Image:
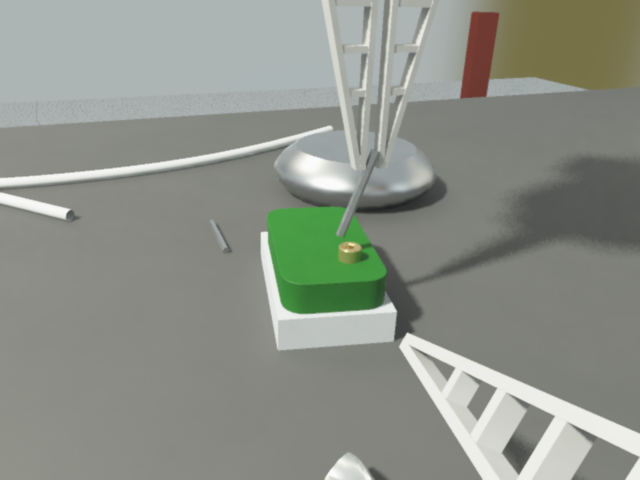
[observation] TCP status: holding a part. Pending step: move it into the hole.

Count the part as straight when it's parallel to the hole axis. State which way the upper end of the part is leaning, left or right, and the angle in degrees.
Right, 18.5 degrees
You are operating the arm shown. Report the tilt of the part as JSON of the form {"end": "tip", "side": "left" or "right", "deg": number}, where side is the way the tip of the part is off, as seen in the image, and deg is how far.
{"end": "tip", "side": "left", "deg": 18.5}
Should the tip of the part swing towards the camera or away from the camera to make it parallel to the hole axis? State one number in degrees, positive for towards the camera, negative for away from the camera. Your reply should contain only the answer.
-5.6
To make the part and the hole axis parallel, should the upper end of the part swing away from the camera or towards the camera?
towards
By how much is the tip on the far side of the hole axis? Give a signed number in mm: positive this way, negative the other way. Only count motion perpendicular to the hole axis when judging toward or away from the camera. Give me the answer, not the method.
3.8
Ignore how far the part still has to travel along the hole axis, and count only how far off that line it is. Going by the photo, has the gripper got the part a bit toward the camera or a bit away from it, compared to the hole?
A bit away from the camera, 3.8 mm.
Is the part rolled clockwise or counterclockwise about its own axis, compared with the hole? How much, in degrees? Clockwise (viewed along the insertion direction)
Hard to tell from this view: probably between 1.0 deg counterclockwise and 52.0 deg counterclockwise. I'd look again from closer, or from another side.
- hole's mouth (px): (350, 246)
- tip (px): (340, 235)
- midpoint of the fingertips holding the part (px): (369, 167)
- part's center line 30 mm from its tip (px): (372, 159)
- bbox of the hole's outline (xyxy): [345, 244, 355, 248]
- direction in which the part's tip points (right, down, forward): [-0.35, 0.87, 0.33]
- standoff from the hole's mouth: 2.1 mm
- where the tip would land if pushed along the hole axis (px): (340, 241)
